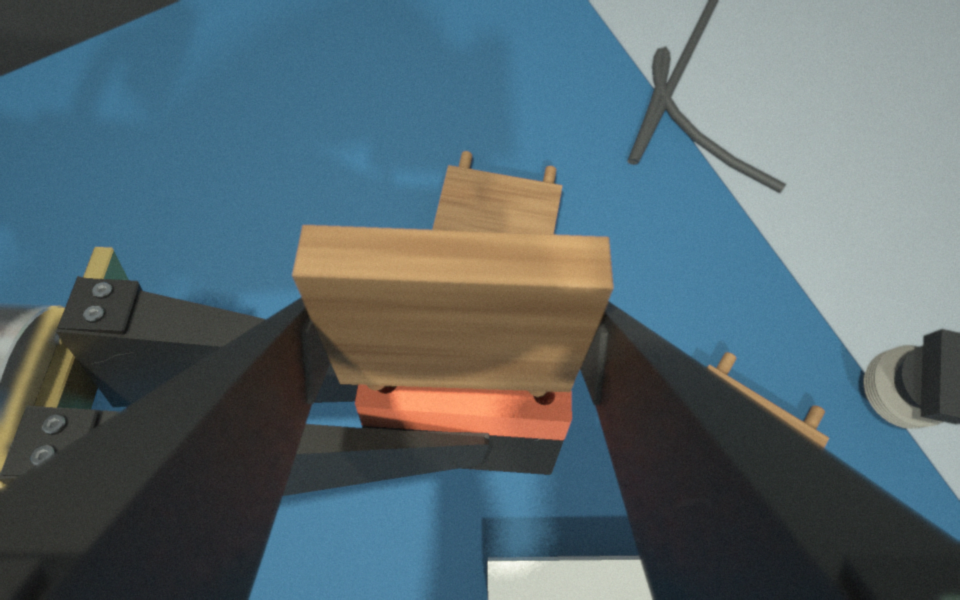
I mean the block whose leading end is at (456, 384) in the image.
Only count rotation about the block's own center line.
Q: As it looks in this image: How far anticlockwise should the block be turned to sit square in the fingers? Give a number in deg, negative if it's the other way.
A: 2

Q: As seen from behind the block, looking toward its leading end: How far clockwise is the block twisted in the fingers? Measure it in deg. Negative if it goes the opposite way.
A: 2

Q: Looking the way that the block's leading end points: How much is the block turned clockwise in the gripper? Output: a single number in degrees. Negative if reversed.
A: 2

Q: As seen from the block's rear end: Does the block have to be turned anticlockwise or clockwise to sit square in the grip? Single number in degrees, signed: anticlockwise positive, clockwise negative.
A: 2
